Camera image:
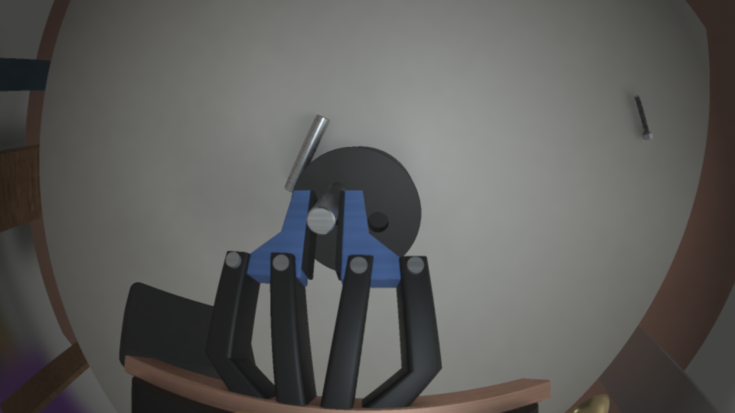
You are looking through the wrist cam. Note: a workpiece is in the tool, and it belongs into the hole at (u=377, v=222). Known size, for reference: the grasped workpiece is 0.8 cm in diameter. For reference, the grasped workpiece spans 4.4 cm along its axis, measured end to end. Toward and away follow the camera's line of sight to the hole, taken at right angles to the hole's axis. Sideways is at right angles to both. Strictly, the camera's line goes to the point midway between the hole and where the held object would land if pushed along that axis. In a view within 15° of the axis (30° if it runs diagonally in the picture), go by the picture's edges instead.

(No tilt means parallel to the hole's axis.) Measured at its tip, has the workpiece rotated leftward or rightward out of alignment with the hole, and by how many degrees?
Leftward, 5.3°
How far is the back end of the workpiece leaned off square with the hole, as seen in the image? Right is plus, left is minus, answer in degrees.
5.3°
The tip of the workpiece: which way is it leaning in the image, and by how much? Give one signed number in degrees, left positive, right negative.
5.3°
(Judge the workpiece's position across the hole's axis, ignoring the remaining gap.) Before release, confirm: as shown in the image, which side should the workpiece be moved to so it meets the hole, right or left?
Right
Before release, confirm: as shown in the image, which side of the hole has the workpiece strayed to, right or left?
Left
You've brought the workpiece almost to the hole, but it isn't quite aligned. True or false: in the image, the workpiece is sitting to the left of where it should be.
True
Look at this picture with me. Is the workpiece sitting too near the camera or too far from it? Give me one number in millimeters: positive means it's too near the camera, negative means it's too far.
+4 mm
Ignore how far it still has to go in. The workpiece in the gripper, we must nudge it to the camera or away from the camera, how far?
Away from the camera, 4 mm.
